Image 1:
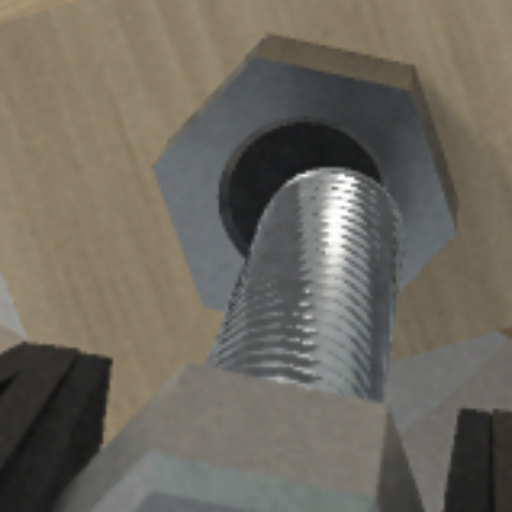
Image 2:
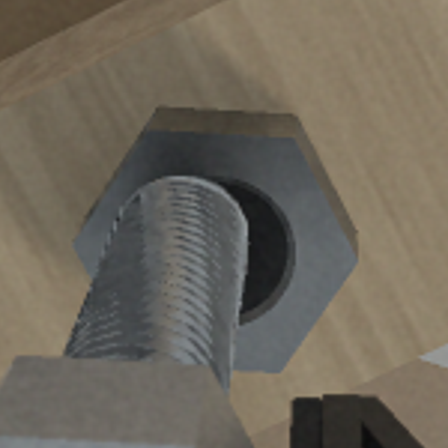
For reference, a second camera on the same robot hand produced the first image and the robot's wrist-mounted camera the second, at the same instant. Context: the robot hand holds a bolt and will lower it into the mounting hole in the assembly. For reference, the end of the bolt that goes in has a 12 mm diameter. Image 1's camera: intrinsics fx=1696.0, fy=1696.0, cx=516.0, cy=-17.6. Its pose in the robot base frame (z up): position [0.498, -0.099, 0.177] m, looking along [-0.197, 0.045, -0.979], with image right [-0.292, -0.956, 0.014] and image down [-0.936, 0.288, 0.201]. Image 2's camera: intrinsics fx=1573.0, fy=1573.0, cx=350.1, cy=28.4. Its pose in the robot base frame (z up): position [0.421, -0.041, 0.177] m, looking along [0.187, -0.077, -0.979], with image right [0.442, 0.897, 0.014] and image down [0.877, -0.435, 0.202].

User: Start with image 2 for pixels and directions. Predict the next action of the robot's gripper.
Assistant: Move the bolt 3.1 mm right and 1.3 mm away from the camera. Then guide it straight in.
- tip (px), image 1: (333, 234)
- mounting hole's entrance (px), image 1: (305, 200)
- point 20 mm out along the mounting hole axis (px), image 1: (274, 293)
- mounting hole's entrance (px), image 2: (215, 253)
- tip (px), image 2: (182, 238)
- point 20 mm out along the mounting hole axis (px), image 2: (197, 343)
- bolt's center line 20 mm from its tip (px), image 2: (158, 327)
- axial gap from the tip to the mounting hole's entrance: 1.5 mm
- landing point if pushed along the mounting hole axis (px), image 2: (184, 232)
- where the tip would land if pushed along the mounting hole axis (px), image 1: (335, 227)
